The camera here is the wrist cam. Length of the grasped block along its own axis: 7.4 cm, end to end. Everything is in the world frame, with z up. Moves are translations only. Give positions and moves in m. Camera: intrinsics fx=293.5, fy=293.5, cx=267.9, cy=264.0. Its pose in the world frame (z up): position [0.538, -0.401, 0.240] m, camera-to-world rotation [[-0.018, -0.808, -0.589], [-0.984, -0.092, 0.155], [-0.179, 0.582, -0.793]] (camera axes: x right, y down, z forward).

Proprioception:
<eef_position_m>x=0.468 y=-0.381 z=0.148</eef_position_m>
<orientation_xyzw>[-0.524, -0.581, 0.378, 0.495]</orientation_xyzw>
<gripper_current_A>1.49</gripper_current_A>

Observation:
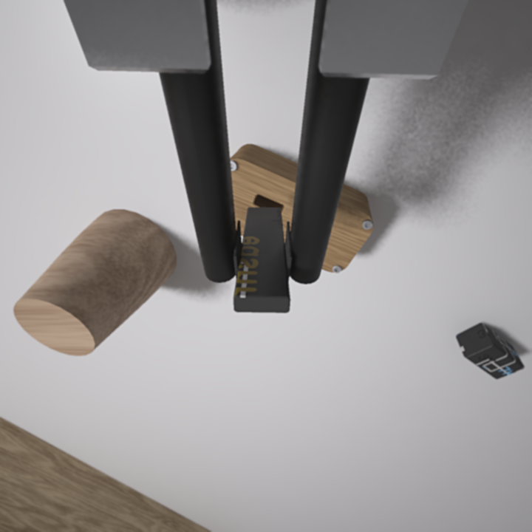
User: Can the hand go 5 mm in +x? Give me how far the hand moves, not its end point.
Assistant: x=0.005 y=0.000 z=0.000
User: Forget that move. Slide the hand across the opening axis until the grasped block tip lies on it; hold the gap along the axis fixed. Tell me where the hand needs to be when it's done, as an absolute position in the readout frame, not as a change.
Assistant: x=0.459 y=-0.378 z=0.148
